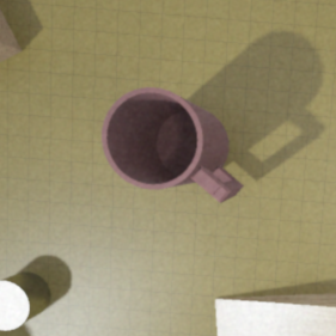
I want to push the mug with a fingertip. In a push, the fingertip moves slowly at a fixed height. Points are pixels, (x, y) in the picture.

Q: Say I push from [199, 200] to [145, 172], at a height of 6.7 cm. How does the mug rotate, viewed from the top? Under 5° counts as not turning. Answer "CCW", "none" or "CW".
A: CW

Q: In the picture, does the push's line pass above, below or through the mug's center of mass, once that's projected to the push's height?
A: Below it

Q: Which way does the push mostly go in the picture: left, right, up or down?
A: left
